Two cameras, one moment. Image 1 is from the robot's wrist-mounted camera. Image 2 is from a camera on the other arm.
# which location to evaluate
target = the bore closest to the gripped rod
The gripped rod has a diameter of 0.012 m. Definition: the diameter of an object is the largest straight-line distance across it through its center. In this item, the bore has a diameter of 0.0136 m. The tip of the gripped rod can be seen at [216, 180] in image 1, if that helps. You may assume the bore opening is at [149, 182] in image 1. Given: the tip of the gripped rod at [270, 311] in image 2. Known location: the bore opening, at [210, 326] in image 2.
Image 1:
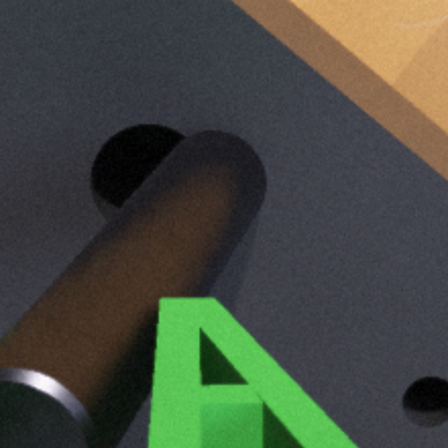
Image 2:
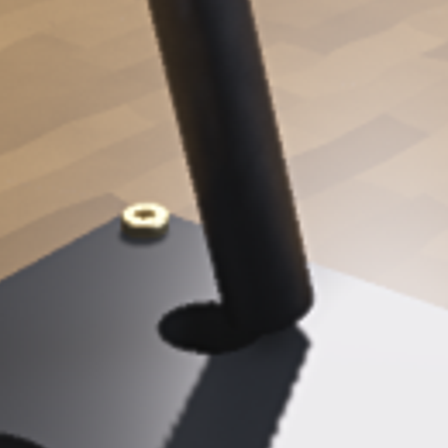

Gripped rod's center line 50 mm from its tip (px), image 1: [105, 329]
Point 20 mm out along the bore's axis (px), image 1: [144, 230]
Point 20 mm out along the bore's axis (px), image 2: [209, 185]
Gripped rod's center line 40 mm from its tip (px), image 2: [204, 25]
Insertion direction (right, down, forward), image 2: [-0.01, 0.92, 0.39]
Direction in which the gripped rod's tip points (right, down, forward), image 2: [0.19, 0.89, 0.40]
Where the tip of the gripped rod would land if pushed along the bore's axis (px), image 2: [270, 323]
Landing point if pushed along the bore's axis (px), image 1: [215, 176]
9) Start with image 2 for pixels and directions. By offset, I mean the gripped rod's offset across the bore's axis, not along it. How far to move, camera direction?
0.8 mm toward the camera.
